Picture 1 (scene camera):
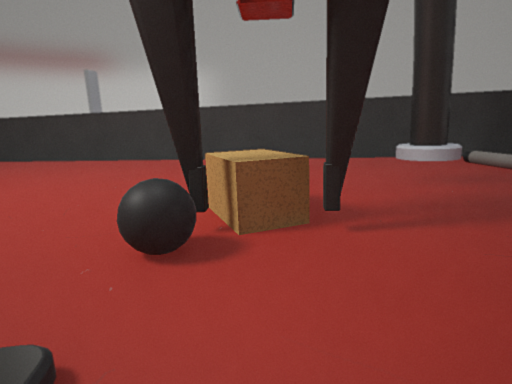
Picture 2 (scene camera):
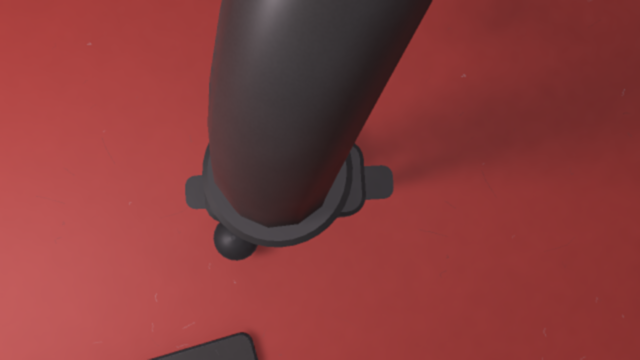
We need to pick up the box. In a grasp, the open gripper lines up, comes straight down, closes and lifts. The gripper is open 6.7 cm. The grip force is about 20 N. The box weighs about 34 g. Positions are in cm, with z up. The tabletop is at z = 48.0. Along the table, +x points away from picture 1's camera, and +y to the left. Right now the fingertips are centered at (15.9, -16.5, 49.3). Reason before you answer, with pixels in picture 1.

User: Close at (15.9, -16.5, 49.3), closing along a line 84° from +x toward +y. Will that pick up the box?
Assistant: Open fingertips: (207, 210) and (323, 209)
Their height above the table: 1.3 cm
Way in: clear.
The fingers overlap it by 2.9 cm from their tips.
They meet a corner or a slope.
That's too steep for friction to hold.
Answer: No
